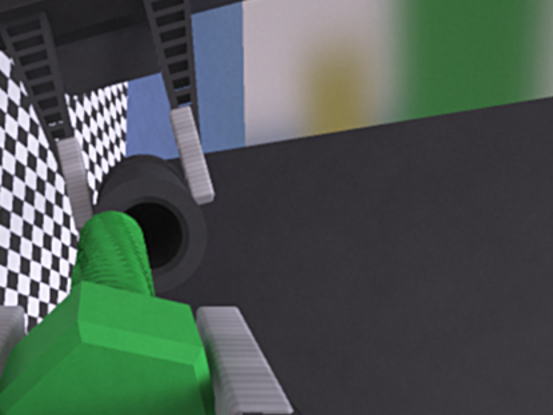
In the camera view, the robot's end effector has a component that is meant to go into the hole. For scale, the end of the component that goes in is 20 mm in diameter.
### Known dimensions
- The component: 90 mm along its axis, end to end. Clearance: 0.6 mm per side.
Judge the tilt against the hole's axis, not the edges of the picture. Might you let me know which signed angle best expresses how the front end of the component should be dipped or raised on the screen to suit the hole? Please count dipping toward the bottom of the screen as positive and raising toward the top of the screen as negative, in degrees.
+4.5°
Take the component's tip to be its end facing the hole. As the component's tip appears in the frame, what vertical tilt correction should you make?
Tip tilted down
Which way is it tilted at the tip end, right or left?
left
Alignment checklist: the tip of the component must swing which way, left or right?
right
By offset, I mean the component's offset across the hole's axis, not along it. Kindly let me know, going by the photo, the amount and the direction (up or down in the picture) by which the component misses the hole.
Down, 0.9 mm
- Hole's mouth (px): [148, 238]
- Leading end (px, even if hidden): [110, 242]
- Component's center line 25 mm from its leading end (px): [111, 272]
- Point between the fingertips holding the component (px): [111, 324]
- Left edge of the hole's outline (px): [113, 238]
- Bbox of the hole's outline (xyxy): [113, 203, 182, 271]
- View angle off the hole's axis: 13.1 deg
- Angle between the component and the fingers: 5.0 deg
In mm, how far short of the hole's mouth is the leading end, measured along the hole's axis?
Can't tell exactly when looking along the axis: roughly 0 to 5 mm. A side view would settle it.
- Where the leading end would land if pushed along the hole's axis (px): [111, 241]
